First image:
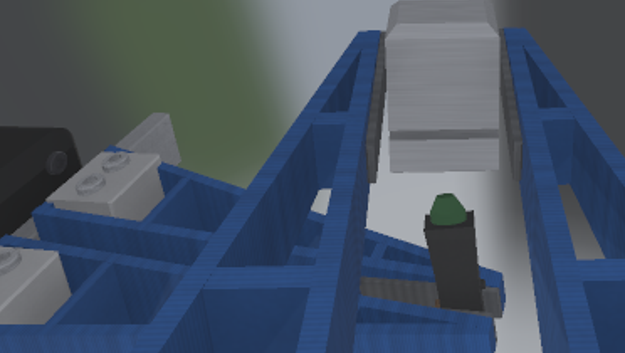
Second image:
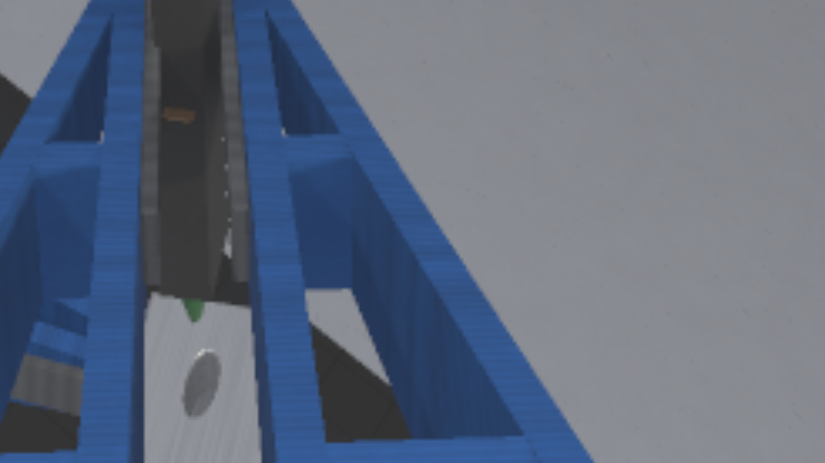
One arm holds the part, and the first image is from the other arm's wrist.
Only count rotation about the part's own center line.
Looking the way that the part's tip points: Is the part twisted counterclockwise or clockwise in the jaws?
Clockwise
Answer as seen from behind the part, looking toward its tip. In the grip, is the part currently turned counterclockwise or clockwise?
Clockwise
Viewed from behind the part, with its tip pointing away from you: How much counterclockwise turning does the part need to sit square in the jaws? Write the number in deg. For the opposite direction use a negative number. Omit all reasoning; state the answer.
+11.9
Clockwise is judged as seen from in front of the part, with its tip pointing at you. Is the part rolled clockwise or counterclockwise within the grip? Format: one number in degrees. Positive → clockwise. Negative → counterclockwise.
-11.9
